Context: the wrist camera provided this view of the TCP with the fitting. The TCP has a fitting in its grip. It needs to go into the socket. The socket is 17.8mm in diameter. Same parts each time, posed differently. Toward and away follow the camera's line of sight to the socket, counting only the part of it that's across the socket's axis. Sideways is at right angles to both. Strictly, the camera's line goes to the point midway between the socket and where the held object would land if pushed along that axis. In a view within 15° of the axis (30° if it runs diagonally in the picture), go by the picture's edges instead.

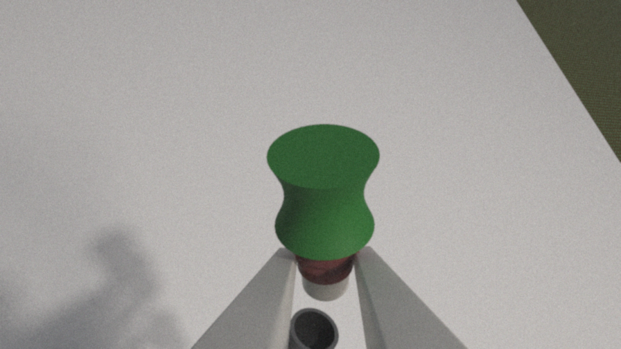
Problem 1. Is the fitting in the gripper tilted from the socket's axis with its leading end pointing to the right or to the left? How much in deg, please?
right, 18°

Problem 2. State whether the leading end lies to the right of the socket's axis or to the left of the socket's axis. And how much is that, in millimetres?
left, 5 mm

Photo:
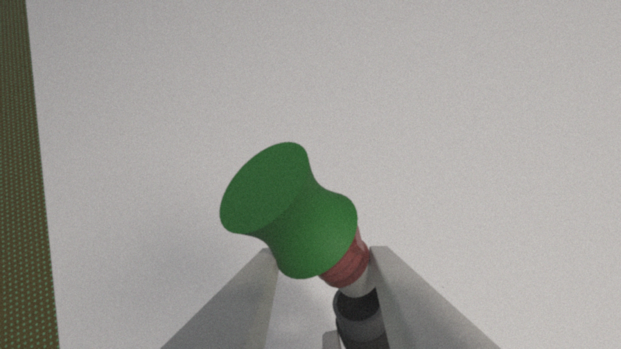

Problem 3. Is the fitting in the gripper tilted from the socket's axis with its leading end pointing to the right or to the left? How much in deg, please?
right, 20°

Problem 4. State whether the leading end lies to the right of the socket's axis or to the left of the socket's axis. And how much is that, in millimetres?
right, 3 mm

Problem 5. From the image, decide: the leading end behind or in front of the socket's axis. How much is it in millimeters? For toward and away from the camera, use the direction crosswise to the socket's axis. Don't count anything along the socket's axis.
in front, 1 mm

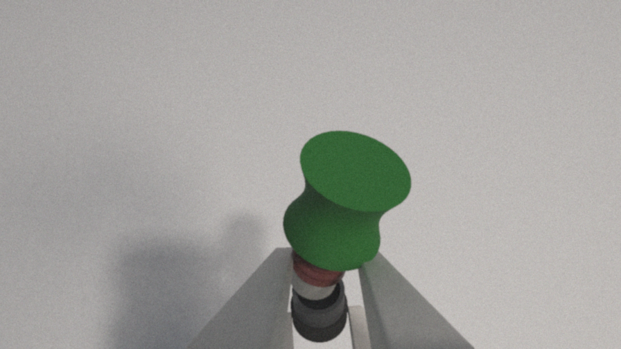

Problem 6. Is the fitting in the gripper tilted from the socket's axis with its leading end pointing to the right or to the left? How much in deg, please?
left, 14°

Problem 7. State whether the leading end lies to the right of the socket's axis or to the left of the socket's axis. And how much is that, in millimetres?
left, 2 mm

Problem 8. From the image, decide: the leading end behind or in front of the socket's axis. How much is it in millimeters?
in front, 3 mm

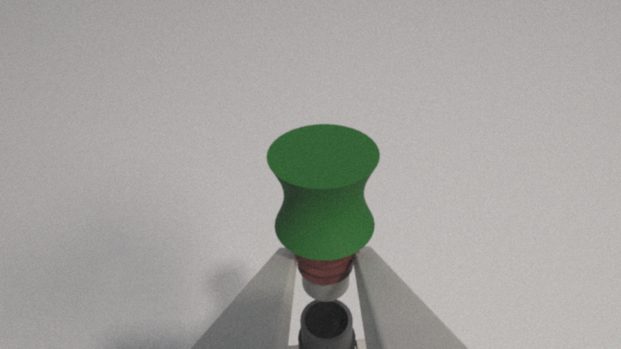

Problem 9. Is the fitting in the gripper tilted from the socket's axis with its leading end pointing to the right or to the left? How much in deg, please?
0°

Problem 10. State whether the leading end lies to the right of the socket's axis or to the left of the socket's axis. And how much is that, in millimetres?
0 mm

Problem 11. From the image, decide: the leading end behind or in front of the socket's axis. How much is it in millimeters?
0 mm

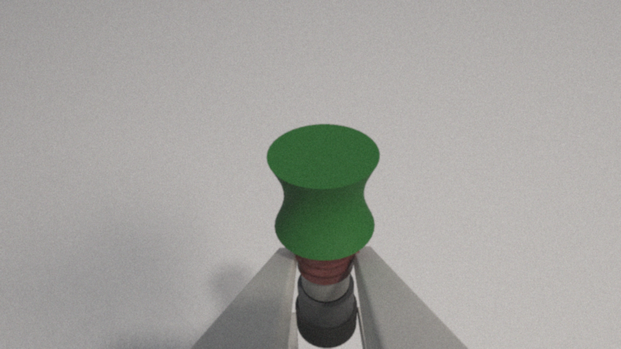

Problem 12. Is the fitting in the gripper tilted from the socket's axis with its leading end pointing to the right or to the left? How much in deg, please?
0°

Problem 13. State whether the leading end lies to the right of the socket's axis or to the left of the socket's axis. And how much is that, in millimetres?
0 mm

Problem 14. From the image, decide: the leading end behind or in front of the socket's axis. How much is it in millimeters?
0 mm

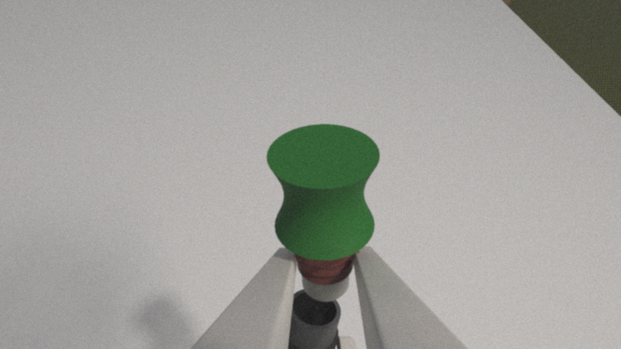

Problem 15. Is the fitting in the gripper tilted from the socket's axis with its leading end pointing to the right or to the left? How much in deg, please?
right, 10°

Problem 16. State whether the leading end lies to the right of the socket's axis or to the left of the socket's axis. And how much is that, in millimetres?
right, 2 mm

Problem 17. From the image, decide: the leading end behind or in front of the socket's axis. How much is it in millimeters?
in front, 2 mm

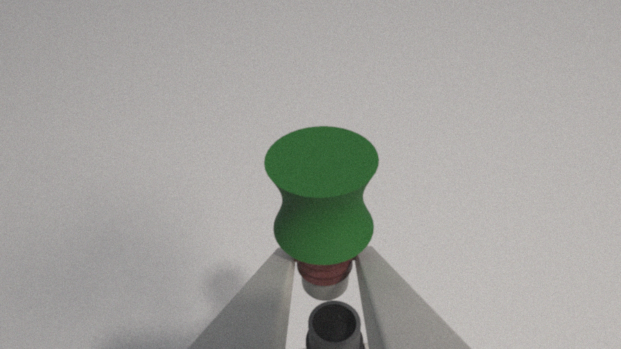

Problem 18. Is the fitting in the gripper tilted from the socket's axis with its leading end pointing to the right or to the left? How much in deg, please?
0°

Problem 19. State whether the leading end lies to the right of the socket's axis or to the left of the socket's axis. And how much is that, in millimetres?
left, 3 mm

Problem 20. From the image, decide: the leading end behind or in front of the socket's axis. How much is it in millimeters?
behind, 2 mm

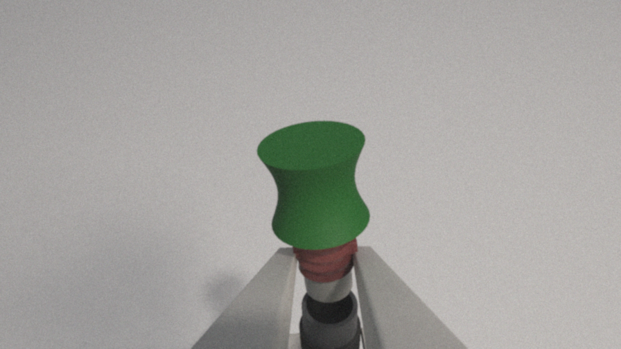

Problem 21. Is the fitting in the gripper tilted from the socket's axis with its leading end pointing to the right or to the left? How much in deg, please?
right, 5°

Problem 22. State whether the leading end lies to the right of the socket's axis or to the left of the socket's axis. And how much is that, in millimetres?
0 mm

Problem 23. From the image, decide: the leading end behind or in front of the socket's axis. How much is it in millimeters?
behind, 2 mm
